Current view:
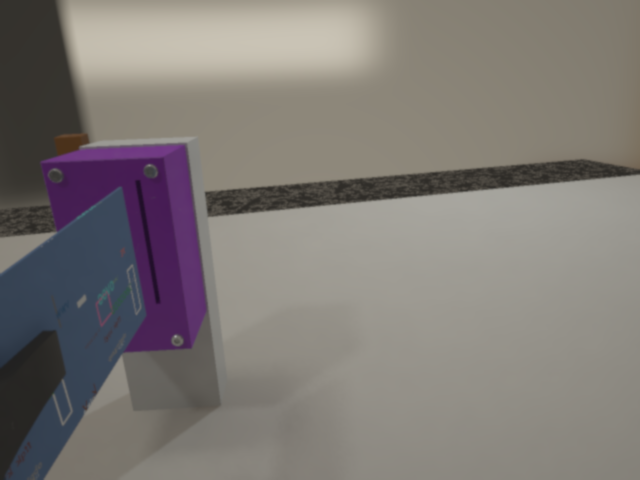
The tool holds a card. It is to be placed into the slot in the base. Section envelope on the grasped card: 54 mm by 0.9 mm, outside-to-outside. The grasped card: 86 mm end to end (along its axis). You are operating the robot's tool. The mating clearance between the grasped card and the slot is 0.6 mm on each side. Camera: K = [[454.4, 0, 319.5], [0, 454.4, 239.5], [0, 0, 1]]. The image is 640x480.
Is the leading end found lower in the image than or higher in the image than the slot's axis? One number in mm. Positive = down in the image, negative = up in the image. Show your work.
Leading end at (133, 255), slot at (148, 245)
Gap along the axis ≈ 17.2 mm
Pushed straight in, it lands at (147, 240)
Its miss has a component of 4.5 px up in the image
Scale that way ≈ 2.27 px/mm
Offset = 4.5 / 2.27 = 2.0 mm
Answer: -2.0
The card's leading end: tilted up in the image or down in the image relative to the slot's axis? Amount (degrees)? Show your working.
Leading end at (133, 255)
50 mm back along its center line: (68, 330)
If it were straight, that would be at (73, 318)
The difference has a component of 12.6 px down in the image
At about 3.22 px/mm, that's 12.6 / 3.22 = 3.9 mm
Its back end leans asin(3.9 / 50) = 4° that way, so its leading end points up in the image
Answer: 4 deg up
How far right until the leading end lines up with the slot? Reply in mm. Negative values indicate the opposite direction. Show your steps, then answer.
Leading end at (133, 255), slot at (148, 245)
Gap along the axis ≈ 17.2 mm
Pushed straight in, it lands at (147, 240)
Its miss has a component of 0.3 px left
Scale that way ≈ 2.42 px/mm
Offset = 0.3 / 2.42 = 0.1 mm
Answer: 0.1
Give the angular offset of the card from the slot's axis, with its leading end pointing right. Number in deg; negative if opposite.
2
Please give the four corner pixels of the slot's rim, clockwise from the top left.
(135, 181), (140, 180), (160, 303), (155, 303)
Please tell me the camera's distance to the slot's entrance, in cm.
20.4 cm
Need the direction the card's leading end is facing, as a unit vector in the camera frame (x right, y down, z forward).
[-0.01, -0.39, 0.92]
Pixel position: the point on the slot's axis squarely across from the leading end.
(134, 259)
